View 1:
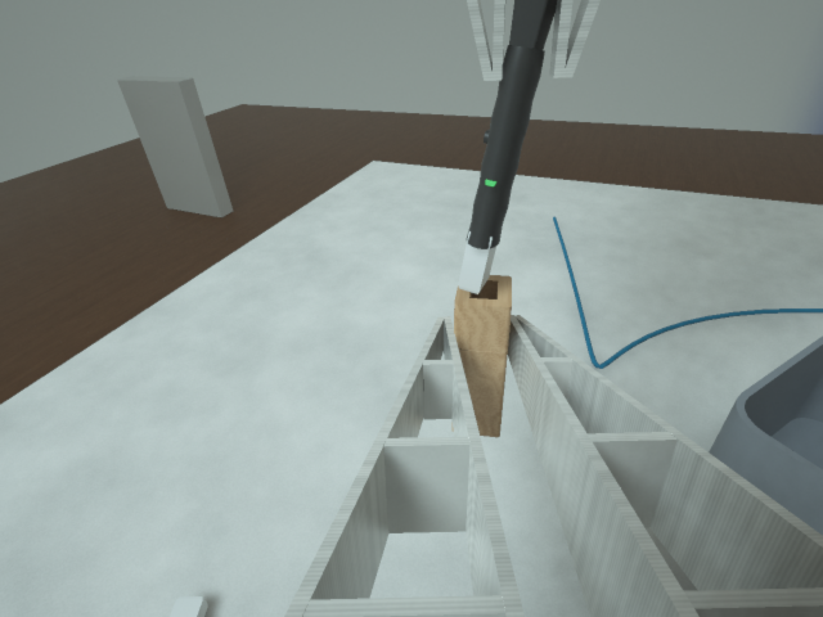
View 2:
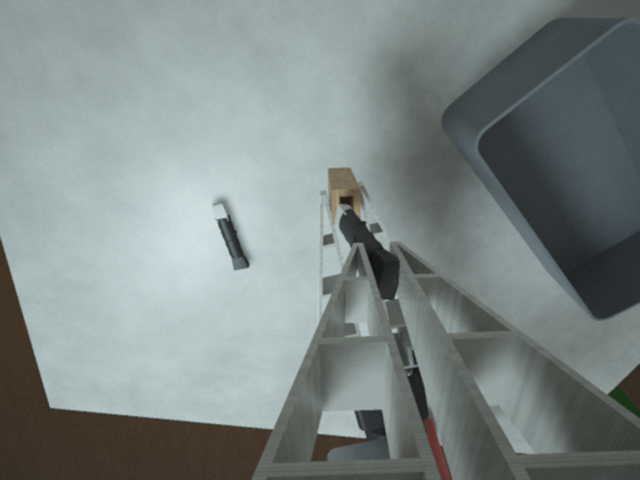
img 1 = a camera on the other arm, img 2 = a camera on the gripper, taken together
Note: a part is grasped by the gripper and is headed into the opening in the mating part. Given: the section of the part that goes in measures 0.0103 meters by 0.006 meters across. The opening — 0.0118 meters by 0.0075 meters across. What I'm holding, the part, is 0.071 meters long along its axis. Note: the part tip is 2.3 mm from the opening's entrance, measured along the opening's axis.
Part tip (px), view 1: (473, 285)
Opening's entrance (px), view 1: (484, 289)
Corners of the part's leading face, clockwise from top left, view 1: (468, 276), (486, 281), (477, 294), (459, 288)
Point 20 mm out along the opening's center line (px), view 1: (488, 220)
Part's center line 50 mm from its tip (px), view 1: (517, 86)
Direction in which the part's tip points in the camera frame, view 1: [-0.13, 0.86, 0.50]
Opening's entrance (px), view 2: (346, 206)
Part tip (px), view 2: (341, 212)
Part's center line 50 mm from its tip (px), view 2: (370, 254)
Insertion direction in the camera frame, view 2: [-0.03, -0.43, 0.90]
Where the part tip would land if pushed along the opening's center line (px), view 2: (340, 211)
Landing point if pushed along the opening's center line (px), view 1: (472, 292)

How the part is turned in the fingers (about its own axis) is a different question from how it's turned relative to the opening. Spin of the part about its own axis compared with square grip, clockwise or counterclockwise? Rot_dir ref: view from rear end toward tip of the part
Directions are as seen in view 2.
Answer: Clockwise

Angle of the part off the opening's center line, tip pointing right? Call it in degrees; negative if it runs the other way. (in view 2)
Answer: -9

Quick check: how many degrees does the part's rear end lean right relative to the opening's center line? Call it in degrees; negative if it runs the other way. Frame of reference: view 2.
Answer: 9

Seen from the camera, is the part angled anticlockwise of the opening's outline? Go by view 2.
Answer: No

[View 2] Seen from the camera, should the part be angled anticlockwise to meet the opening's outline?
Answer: Yes

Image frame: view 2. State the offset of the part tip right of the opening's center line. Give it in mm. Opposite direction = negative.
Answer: -3.6

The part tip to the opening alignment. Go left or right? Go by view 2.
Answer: Right

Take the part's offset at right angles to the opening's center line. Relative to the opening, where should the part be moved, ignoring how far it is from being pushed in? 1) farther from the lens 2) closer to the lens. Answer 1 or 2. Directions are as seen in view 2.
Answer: 2

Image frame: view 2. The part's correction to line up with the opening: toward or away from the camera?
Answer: Toward

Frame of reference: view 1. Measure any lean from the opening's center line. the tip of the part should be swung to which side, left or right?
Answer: right

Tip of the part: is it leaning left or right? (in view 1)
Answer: Left.
